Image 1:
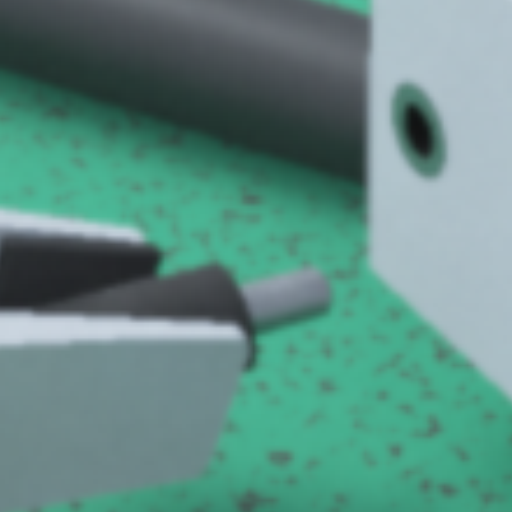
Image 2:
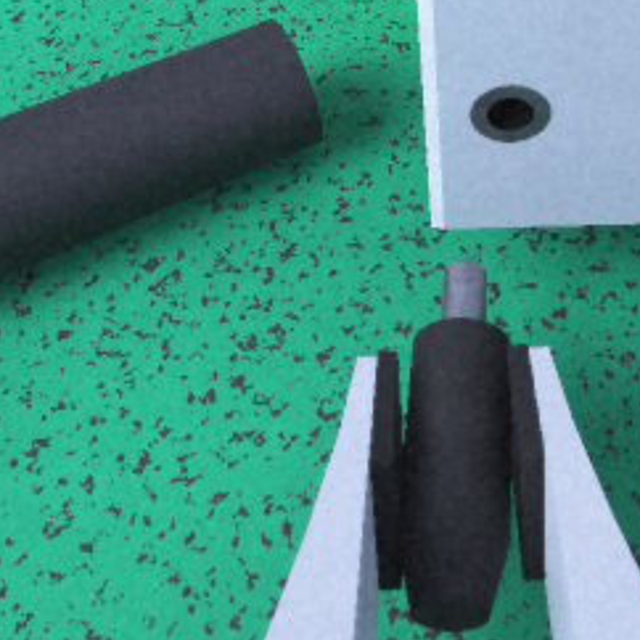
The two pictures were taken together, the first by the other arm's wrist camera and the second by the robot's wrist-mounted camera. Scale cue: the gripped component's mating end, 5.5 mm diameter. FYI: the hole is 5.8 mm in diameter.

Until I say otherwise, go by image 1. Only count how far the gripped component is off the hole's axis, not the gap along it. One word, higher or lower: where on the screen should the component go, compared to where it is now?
higher
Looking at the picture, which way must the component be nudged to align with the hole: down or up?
Up
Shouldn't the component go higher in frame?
Yes
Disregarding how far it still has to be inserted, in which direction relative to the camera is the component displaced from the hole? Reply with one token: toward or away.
away
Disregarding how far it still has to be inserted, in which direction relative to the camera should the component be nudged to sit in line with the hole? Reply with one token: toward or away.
toward
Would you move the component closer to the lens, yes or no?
Yes
